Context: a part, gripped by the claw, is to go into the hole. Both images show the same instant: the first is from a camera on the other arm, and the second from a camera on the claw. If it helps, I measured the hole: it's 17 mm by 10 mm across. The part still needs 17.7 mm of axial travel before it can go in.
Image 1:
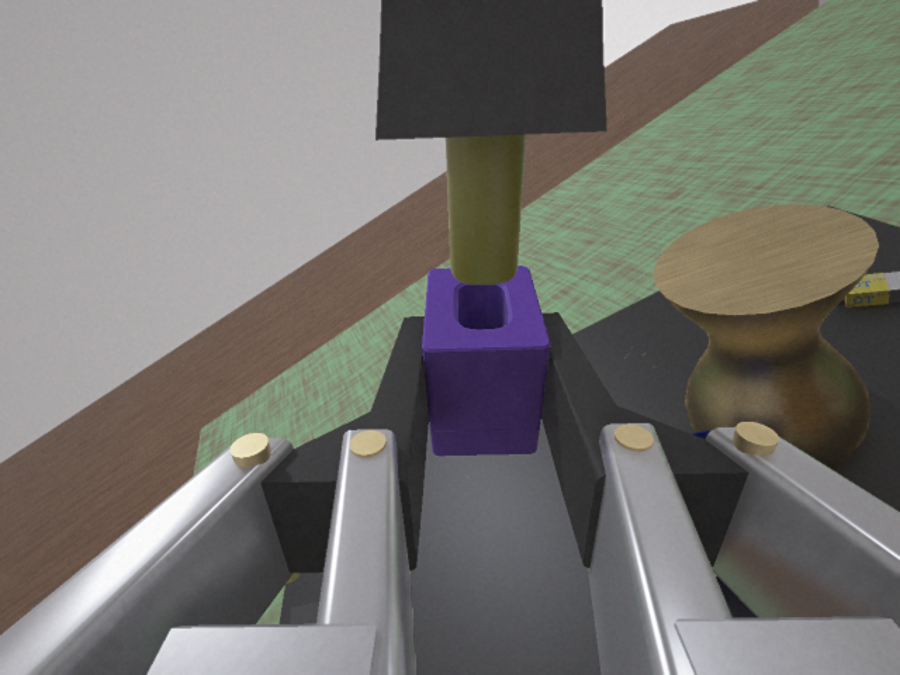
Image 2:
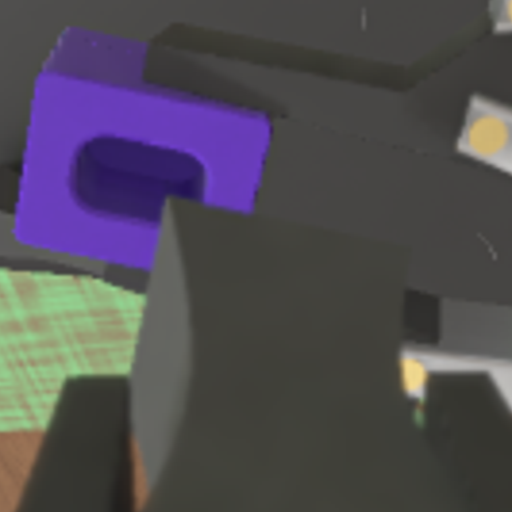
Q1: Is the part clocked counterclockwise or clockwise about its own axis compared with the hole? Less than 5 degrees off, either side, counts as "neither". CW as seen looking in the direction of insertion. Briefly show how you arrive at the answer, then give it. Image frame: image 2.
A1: Across its tip, its midline runs from x=189, y=247 to x=320, y=274
Matched to the hole, that would run from x=189, y=247 to x=320, y=274
So it's rolled about 0°
=> neither
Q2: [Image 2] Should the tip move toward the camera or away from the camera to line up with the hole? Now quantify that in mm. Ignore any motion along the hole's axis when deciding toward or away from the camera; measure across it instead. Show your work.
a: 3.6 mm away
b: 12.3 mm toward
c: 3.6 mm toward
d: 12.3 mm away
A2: Image 2: tip at x=255, y=260, hole at x=140, y=182
Image 1: tip at x=482, y=258, hole at x=481, y=302
Let g be the gap along the axis, d the offset away from image 2's camera, and s the offset to the right in image 2
s ≈ 14.4 mm
In image 2 it looks 6.4 mm out along the axis: 0.29 g + 0.95 d - 0.15 s = 6.4
In image 1 it looks 6.7 mm out along the axis: 0.84 g - 0.13 d - 0.53 s = 6.7
Solving: g = 17.6 mm, d = 3.6 mm
=> c
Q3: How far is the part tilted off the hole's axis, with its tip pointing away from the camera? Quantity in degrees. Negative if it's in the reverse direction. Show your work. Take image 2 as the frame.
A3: Tip at x=255, y=260
50 mm back along its center line: x=275, y=472
If it were straight, that would be at x=274, y=472
The difference has a component of 0.0 px away from the camera
At about 10.5 px/mm, that's 0.0 / 10.5 = 0.0 mm
Its tail end leans asin(0.0 / 50) = 0° that way
=> 0
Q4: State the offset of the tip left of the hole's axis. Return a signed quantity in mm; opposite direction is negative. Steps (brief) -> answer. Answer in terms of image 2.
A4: Tip at x=255, y=260, hole at x=140, y=182
Gap along the axis ≈ 17.7 mm
Pushed straight in, it lands at x=251, y=213
Its miss has a component of 111.6 px right
Scale that way ≈ 7.74 px/mm
Offset = 111.6 / 7.74 = 14.4 mm
=> -14.4
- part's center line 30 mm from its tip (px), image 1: x=484, y=16
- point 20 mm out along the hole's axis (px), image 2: x=131, y=234
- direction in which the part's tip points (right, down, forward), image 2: [0.01, -0.49, 0.87]
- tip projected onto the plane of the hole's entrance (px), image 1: x=481, y=348
